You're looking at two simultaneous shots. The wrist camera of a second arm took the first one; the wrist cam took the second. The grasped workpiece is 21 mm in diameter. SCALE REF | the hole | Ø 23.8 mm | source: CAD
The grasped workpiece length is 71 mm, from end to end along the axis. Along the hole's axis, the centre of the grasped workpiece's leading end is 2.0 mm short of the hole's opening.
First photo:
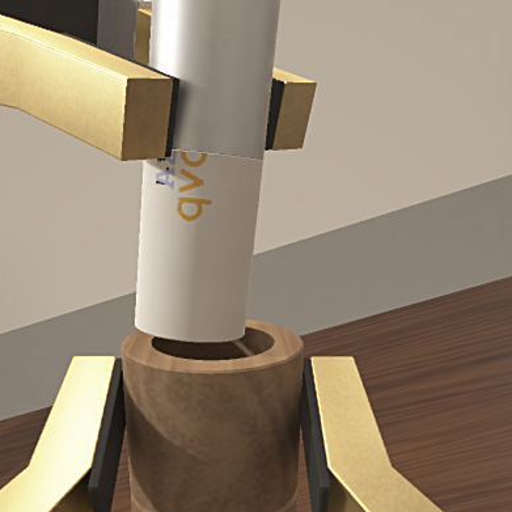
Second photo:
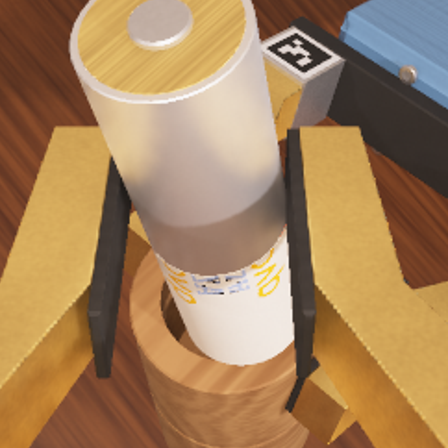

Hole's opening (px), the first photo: [212, 340]
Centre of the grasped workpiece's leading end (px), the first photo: [189, 330]
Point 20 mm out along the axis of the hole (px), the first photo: [211, 234]
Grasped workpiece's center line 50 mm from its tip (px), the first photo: [213, 38]
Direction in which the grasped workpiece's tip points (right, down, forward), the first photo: [-0.10, 0.95, 0.31]
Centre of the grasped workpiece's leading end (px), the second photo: [244, 308]
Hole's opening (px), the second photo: [227, 297]
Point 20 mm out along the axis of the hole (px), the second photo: [223, 241]
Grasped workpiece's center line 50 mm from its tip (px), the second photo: [193, 135]
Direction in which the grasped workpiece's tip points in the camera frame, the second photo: [0.13, 0.58, 0.81]
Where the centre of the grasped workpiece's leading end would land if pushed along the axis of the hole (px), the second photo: [244, 313]
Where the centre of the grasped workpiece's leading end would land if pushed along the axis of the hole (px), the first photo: [190, 340]

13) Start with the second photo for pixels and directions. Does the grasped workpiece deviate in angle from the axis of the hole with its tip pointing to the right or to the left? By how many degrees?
Right, 6°

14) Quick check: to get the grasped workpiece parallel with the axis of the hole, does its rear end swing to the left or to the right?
Right

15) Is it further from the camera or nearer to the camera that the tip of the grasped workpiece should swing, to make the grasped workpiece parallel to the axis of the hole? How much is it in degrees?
Further, 2°

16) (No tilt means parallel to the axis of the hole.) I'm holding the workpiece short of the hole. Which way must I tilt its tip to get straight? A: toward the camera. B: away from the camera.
B

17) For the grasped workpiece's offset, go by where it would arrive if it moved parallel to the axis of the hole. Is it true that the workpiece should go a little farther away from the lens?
Yes

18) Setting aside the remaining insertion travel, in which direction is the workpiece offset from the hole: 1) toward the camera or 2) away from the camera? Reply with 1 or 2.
1
